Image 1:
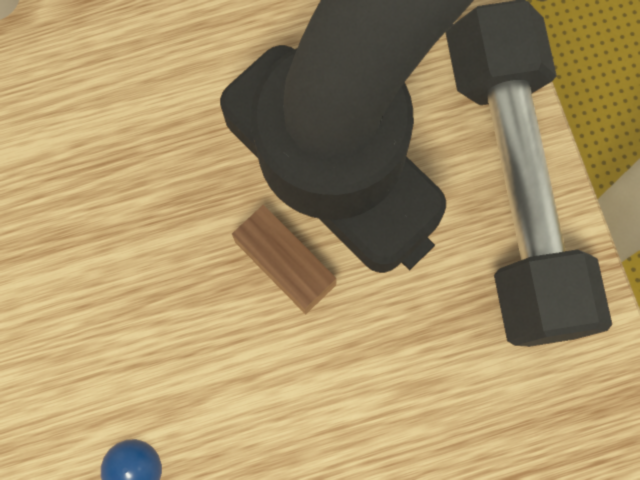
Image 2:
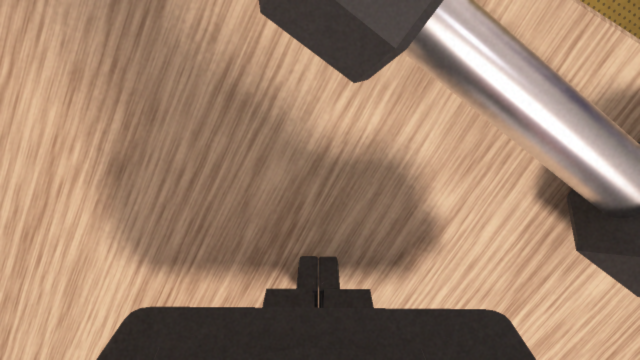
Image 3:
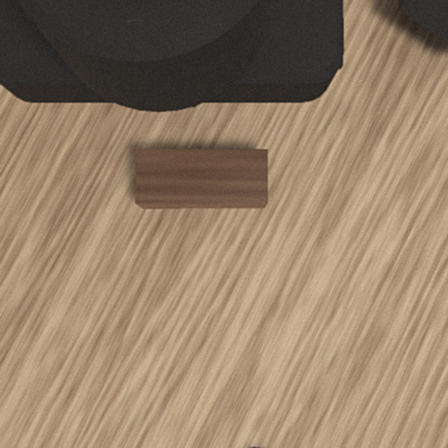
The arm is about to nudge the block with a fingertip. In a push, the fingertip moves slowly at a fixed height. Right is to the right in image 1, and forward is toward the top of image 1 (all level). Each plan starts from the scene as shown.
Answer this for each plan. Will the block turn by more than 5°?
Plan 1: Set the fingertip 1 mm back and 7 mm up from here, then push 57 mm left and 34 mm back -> Yes.
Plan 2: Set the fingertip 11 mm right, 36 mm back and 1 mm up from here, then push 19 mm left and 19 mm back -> Yes.
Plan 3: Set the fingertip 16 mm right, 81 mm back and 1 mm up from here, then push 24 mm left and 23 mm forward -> No.
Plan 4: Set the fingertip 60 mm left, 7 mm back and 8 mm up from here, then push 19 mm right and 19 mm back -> No.
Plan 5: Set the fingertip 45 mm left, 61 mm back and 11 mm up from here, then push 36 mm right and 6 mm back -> Yes.
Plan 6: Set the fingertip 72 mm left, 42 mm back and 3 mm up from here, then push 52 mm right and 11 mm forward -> Yes.
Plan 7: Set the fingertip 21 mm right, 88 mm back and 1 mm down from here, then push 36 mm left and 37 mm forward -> No.
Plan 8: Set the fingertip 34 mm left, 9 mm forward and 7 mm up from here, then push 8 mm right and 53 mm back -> Yes.
